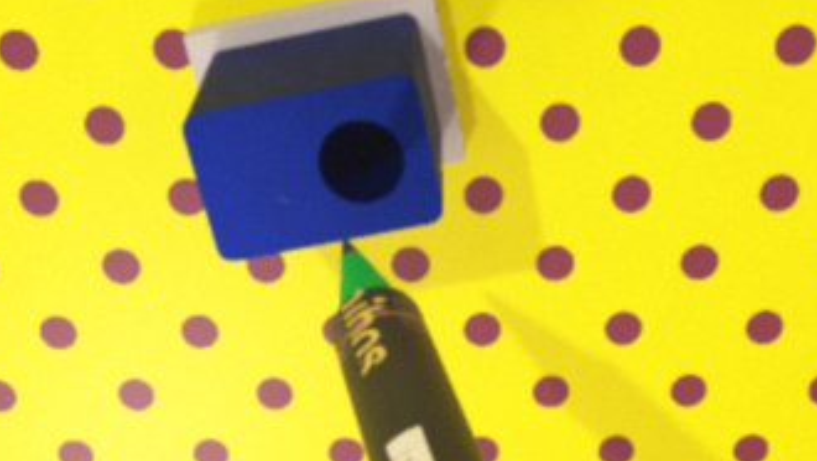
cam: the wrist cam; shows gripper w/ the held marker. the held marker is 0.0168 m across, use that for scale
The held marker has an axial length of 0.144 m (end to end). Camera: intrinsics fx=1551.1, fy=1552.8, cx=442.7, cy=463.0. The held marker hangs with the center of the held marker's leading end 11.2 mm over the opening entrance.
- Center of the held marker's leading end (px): (346, 243)
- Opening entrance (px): (361, 162)
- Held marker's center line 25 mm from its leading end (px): (364, 294)
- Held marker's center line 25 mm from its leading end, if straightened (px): (340, 294)
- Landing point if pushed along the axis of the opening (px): (348, 223)
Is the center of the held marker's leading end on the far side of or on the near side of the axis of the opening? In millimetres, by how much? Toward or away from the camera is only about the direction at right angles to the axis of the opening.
Far side, 13.3 mm
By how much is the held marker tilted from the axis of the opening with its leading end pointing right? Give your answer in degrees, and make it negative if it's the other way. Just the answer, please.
-11
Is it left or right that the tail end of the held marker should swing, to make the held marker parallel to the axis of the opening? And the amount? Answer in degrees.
Left, 11 degrees
